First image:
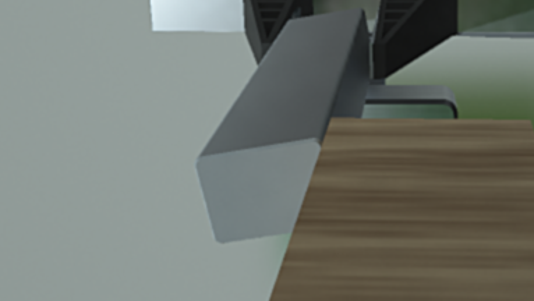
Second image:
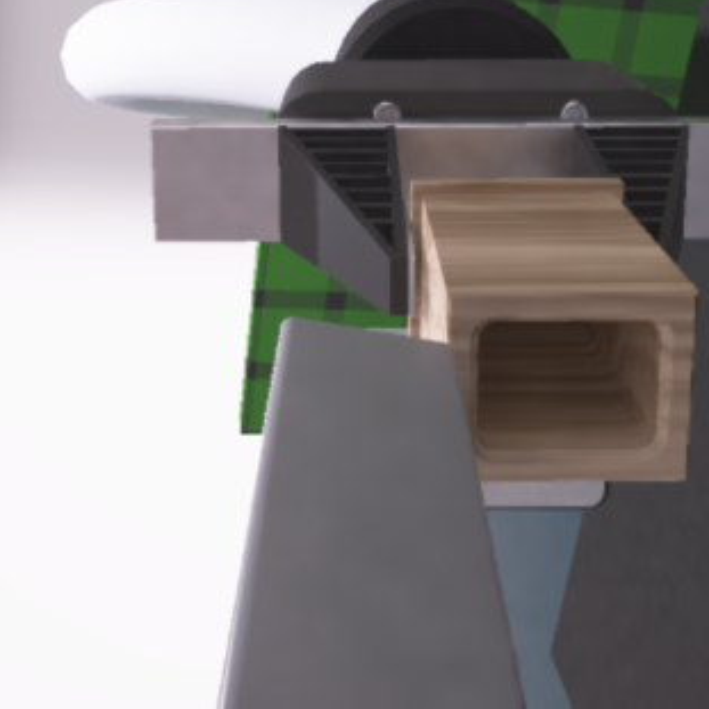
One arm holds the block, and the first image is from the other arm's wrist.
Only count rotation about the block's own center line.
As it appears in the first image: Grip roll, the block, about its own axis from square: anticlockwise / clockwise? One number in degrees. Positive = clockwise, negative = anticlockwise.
-10
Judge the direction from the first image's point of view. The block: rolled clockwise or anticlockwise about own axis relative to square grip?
anticlockwise
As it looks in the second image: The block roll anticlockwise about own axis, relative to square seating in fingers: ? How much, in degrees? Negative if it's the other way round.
-10
